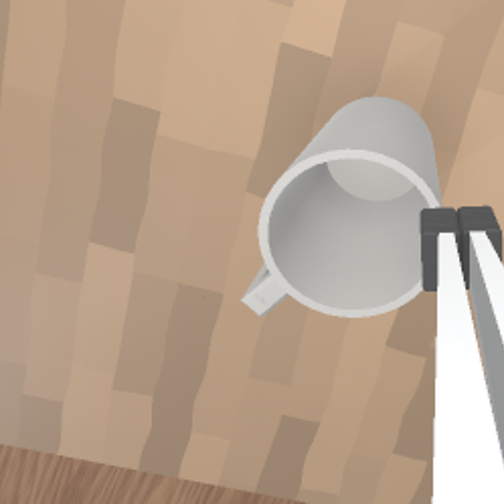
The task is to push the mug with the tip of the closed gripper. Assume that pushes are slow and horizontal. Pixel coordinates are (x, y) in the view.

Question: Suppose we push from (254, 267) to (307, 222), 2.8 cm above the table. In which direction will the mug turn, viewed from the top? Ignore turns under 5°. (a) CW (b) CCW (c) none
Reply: c
